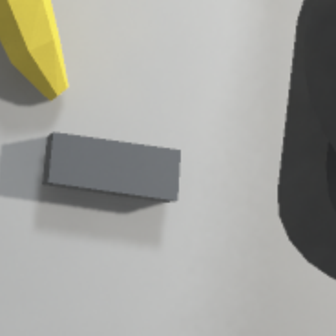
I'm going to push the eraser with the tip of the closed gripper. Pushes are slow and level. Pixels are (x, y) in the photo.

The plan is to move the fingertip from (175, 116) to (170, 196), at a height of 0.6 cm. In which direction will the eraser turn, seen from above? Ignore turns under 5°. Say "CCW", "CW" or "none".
CW
